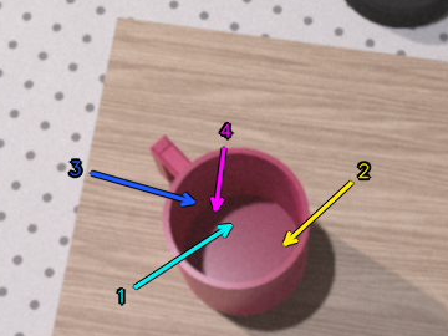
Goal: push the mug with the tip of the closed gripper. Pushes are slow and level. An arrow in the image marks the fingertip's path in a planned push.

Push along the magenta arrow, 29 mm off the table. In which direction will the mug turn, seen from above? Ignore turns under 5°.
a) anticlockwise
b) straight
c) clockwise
a

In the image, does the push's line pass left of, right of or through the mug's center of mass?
Left of it

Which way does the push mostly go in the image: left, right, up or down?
down
